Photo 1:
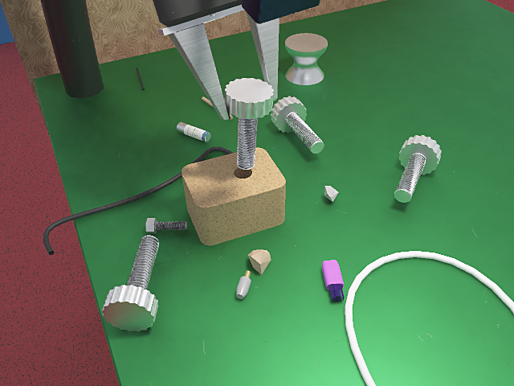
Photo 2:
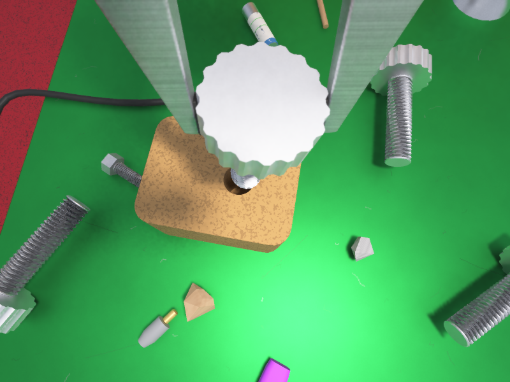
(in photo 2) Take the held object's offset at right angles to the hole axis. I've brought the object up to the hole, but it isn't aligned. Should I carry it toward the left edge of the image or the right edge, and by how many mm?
The left edge, 5 mm
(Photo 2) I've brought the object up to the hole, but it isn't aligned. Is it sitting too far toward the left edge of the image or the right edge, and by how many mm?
The right edge, 5 mm
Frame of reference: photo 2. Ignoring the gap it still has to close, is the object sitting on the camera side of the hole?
No
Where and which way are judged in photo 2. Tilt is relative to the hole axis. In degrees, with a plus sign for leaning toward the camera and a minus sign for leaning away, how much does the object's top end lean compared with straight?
+2°
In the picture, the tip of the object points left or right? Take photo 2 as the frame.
left
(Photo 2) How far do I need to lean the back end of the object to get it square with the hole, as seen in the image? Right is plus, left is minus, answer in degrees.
-4°
